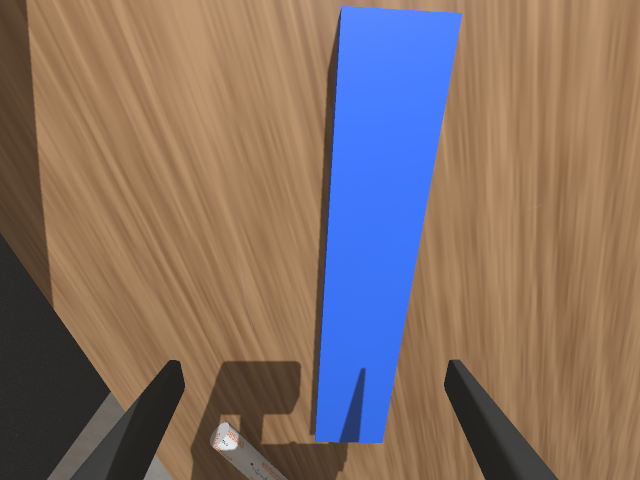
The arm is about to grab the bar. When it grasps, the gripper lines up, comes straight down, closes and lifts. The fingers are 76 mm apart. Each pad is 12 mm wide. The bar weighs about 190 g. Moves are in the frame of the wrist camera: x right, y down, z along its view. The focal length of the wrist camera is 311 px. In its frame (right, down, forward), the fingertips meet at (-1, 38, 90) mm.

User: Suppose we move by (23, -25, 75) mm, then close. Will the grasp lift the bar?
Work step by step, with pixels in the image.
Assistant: Open fingertips: (288, 265) and (432, 265)
Their height above the table: 9 mm
Way in: clear.
The fingers overlap it by 12 mm from their tips.
Width at the pads: 44 mm
Once gripped, the pads press on it head-on.
Weight: about 190 g
Center of mass: (364, 277), 7 mm horizontally from the middle of where it's gripped
The pads can hold that.
Answer: Yes

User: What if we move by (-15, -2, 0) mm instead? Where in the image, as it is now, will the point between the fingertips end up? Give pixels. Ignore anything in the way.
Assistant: (261, 367)

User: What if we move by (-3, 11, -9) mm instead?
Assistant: (303, 429)
